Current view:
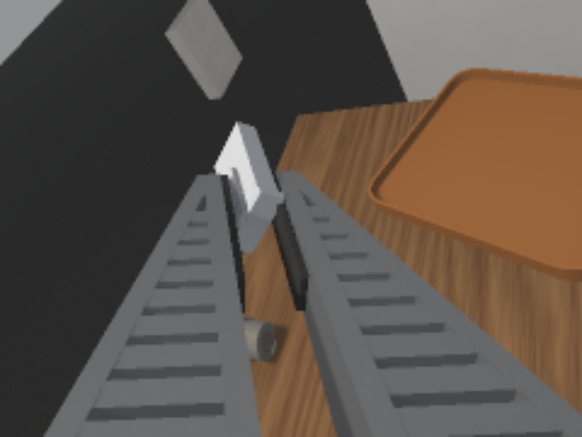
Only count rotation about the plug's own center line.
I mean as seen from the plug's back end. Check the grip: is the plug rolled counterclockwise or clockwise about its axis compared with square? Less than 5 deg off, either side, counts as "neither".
Clockwise

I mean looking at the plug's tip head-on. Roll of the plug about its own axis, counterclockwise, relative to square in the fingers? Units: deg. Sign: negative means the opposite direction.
23

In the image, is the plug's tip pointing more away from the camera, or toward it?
Away

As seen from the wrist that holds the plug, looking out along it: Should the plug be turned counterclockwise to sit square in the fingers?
Yes

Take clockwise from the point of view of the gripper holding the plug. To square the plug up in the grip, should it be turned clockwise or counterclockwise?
Counterclockwise
